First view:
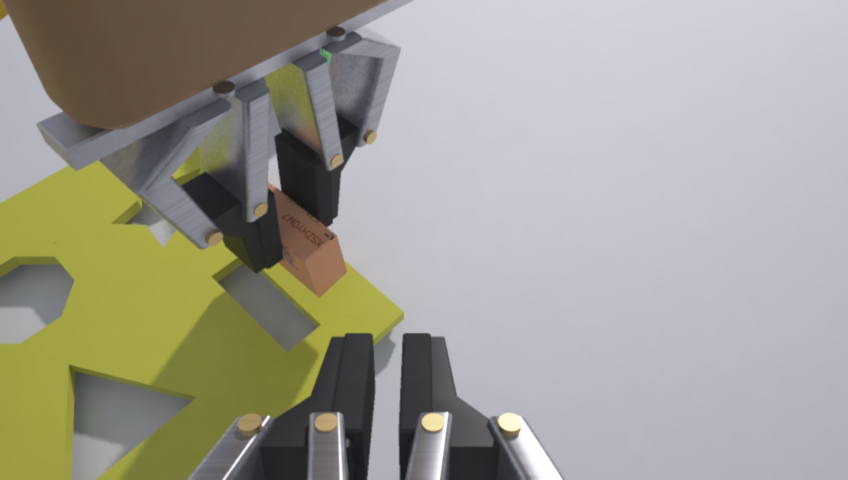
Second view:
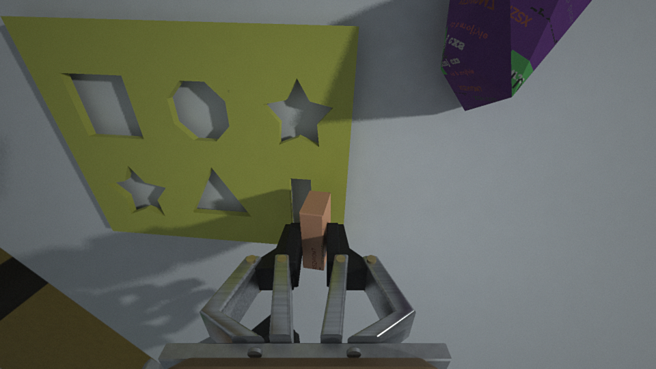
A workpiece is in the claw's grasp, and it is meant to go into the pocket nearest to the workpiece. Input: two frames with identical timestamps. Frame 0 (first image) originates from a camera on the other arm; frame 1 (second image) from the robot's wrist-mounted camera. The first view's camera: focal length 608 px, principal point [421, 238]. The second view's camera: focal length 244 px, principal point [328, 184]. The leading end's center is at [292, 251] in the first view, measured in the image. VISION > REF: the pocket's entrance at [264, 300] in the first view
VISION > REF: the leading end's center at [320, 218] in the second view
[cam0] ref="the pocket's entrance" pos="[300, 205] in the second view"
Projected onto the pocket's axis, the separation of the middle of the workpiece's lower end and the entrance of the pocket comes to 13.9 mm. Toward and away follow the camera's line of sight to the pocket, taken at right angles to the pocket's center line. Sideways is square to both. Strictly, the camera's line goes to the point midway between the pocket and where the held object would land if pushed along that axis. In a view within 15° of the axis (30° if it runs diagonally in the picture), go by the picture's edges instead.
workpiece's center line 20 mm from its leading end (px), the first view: [279, 220]
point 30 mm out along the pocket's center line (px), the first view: [248, 253]
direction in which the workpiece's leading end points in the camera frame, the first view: [0.04, 0.53, 0.85]
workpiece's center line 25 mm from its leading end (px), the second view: [312, 244]
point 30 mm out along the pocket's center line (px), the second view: [292, 233]
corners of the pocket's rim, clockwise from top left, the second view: [289, 178], [311, 179], [311, 230], [291, 228]
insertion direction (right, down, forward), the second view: [0.08, -0.49, 0.87]
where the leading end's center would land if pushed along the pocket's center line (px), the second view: [322, 206]
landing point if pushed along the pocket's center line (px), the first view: [297, 272]

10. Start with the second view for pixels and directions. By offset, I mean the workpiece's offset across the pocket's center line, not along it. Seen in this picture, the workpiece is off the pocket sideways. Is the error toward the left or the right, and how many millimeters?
Toward the right, 15.6 mm

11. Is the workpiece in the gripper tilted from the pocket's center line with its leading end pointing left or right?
right

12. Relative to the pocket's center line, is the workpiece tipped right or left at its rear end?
left

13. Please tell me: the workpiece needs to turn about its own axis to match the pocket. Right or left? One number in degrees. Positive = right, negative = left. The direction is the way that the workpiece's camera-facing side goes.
2

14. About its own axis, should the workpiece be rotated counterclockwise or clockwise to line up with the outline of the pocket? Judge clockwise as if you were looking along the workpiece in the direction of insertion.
clockwise

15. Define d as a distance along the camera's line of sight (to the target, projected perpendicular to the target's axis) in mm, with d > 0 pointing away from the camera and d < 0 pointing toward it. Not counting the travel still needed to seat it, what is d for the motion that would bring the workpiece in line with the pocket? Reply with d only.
4.0

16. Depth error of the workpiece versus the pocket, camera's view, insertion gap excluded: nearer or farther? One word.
nearer

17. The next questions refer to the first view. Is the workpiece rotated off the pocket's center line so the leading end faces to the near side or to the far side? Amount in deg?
far side, 2°

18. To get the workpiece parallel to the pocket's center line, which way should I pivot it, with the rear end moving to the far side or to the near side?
far side
